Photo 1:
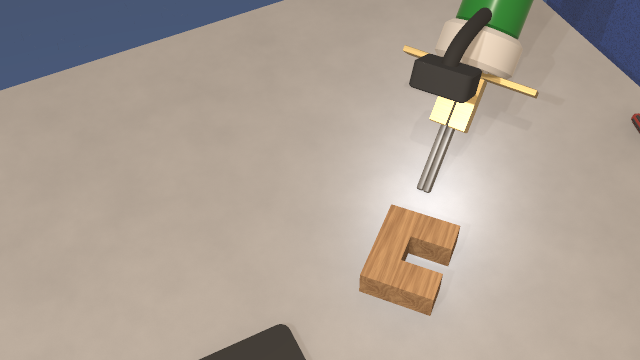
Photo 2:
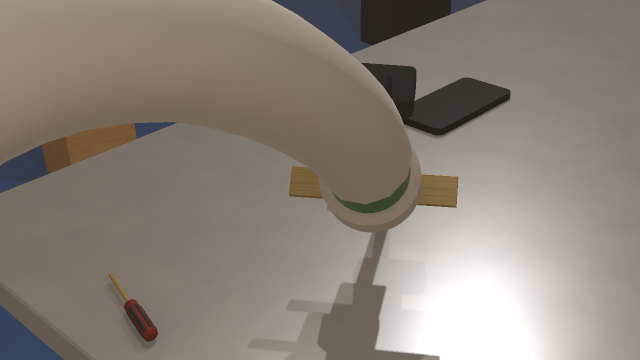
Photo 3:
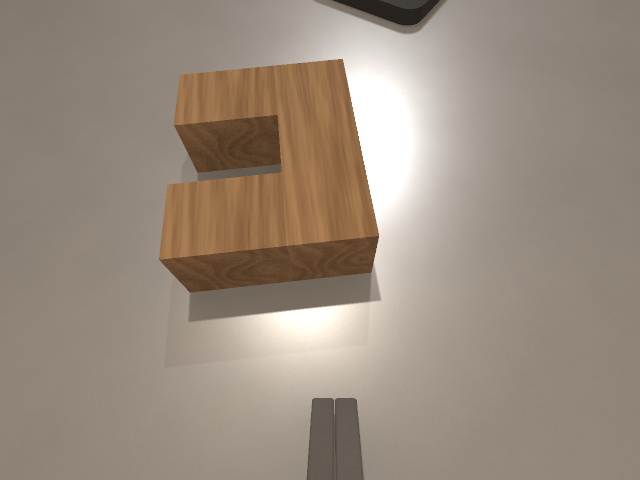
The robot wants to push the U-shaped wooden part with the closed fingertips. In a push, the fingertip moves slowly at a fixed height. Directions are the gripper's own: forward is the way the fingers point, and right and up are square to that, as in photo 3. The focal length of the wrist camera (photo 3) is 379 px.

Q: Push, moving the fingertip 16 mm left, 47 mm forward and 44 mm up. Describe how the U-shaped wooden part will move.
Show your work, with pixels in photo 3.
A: The push goes from [334, 410] to [289, 221].
In photo 3, it goes mostly up.
The center of mass is at [279, 168]. Projected to the push's height, it's at [282, 183].
The push's line passes through the center of mass.
Pushing up, through the center of mass, slides it with almost no turn.
Answer: It slides along with almost no turn.
